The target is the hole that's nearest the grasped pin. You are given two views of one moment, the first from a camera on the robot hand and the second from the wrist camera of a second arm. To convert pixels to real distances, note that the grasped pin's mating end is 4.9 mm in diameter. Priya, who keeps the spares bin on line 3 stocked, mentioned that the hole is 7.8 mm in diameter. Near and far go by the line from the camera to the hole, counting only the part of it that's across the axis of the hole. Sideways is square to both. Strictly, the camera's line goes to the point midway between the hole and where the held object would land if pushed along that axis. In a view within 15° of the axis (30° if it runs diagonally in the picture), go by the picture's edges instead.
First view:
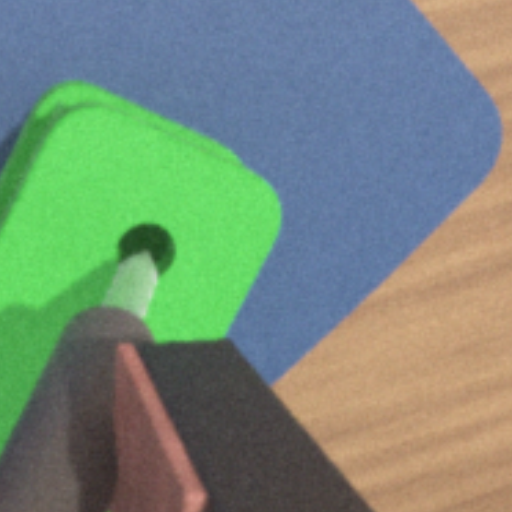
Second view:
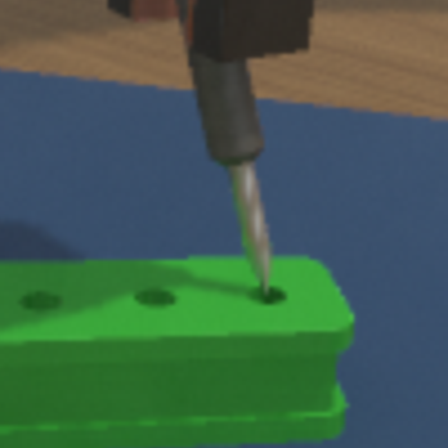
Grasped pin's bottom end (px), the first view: (146, 253)
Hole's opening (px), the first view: (145, 252)
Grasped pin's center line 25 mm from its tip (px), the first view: (111, 340)
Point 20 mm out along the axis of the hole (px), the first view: (174, 303)
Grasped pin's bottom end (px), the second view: (266, 293)
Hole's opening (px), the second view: (266, 295)
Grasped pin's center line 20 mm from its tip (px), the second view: (244, 190)
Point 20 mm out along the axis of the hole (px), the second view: (274, 194)
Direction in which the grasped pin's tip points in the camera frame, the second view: [0.20, 0.96, 0.17]
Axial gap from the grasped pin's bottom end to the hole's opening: 0.3 mm
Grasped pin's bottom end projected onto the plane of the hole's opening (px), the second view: (266, 295)
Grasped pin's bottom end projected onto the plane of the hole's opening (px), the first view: (145, 252)

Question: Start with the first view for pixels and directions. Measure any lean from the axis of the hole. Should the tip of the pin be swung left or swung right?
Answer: It should be swung left.

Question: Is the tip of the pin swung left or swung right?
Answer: It's swung right.

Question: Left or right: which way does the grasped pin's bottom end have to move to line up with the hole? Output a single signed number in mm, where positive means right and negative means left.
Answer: 0.0
